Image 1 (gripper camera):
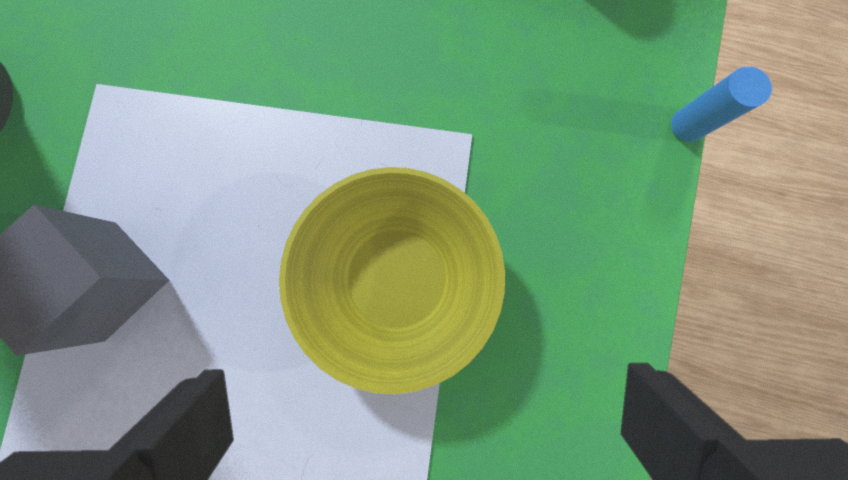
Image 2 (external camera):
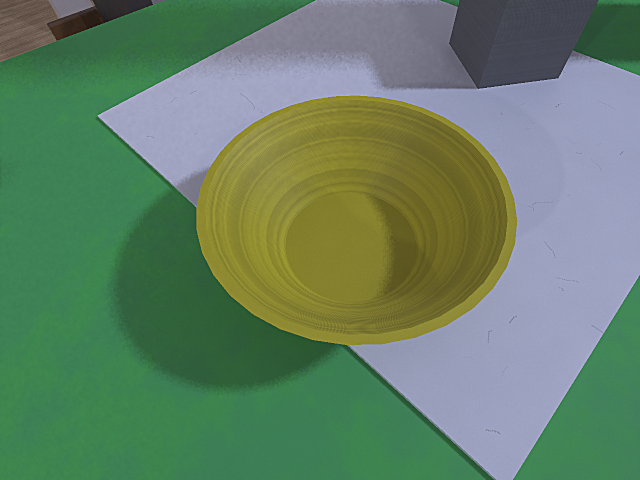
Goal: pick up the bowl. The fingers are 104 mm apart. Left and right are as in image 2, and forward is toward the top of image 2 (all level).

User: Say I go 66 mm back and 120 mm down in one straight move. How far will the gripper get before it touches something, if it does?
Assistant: All the way
